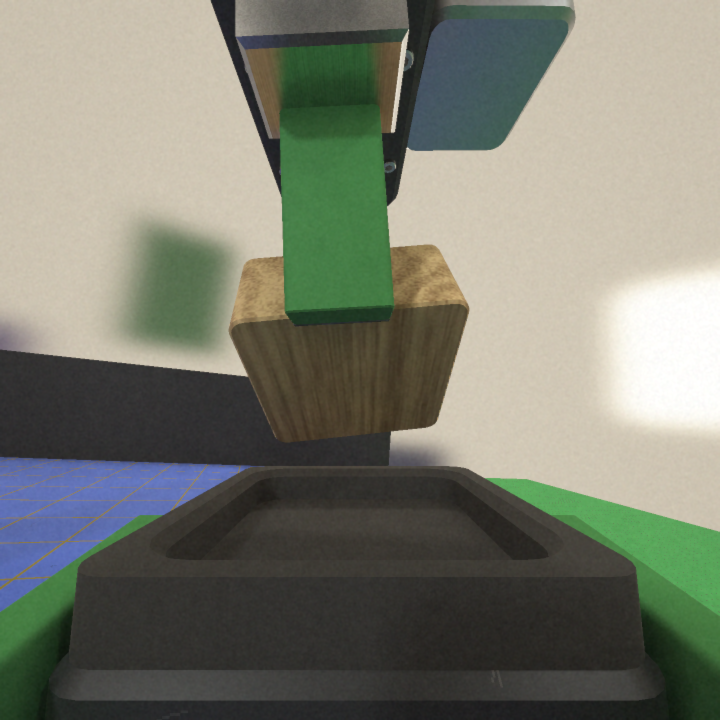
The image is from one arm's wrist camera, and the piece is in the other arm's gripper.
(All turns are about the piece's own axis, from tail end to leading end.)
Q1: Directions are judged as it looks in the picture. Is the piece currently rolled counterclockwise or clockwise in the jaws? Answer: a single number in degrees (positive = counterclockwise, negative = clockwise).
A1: -2.1
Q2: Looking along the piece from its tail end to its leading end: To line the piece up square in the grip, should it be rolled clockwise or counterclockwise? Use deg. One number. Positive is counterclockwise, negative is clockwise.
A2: -2.1
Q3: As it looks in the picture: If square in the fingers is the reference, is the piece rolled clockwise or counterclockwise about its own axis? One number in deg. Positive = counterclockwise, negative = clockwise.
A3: -2.1
